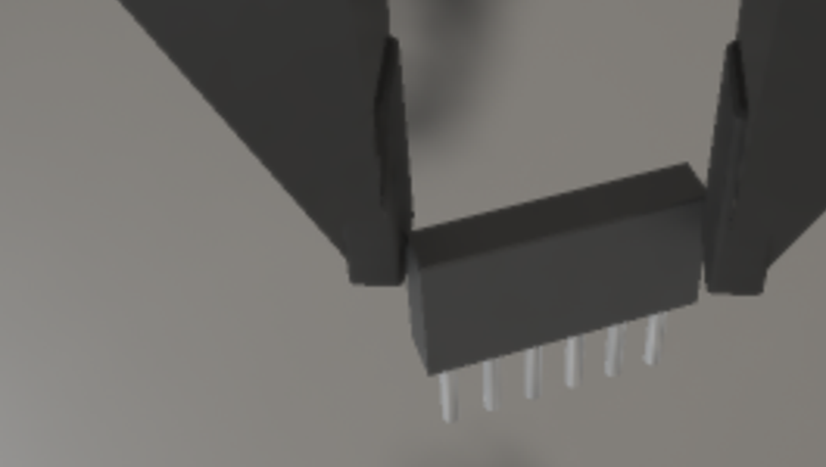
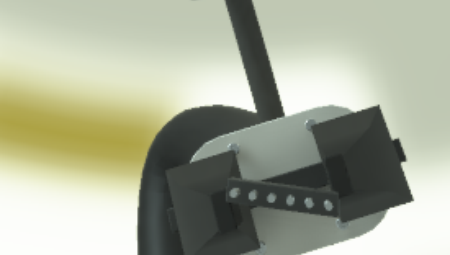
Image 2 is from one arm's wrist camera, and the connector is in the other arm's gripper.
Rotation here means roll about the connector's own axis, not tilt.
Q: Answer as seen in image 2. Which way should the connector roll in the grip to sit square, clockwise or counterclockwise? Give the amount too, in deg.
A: 22° counterclockwise
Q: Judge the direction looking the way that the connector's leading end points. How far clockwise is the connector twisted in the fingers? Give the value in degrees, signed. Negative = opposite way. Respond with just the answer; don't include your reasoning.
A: -22
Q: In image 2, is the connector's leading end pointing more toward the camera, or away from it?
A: Toward
